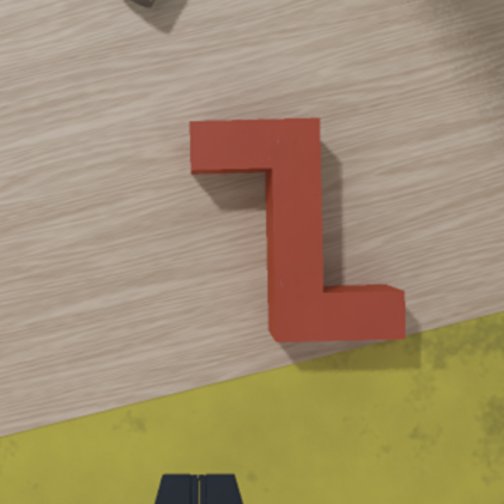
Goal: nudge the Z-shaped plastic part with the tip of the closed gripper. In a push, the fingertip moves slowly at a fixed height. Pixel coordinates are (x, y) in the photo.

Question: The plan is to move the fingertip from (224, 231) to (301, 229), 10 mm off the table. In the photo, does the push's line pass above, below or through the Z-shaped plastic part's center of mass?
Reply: Through it

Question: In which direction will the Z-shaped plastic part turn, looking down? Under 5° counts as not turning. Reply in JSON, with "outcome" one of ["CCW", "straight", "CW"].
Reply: {"outcome": "straight"}
